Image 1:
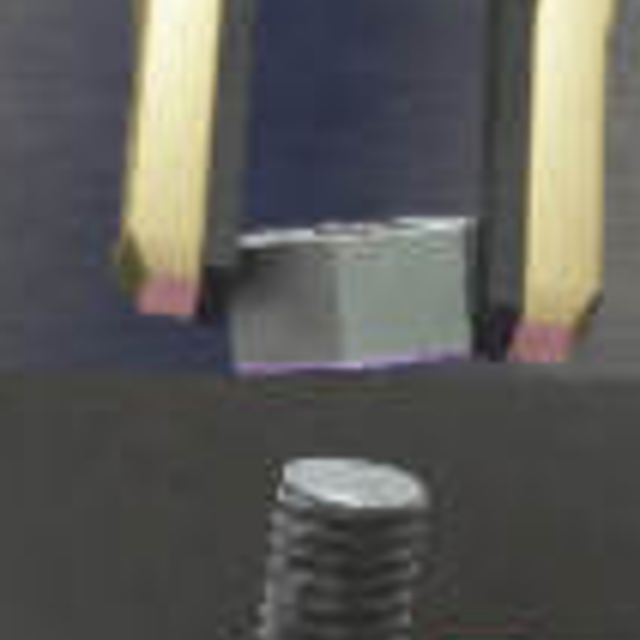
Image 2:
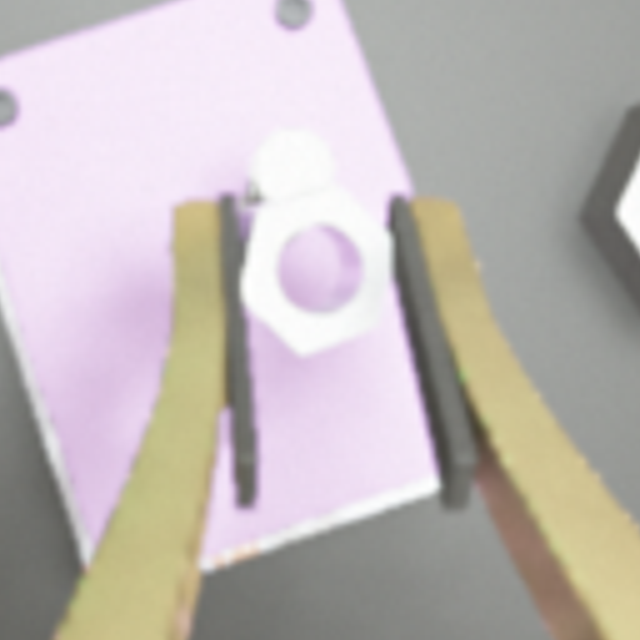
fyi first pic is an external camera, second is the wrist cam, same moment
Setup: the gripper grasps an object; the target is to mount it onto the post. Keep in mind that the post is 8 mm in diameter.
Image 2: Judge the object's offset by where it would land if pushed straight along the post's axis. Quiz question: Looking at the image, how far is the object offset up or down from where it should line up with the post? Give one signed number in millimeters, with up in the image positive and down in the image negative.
-10.3 mm
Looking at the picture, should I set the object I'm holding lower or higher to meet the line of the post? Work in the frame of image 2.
higher
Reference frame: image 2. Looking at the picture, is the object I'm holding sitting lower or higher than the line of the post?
lower
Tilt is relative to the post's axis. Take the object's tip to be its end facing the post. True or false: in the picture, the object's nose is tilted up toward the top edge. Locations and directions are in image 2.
True
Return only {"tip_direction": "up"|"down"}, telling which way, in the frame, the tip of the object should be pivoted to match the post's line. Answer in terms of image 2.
{"tip_direction": "down"}
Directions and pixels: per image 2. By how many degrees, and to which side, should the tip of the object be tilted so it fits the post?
12° to the right
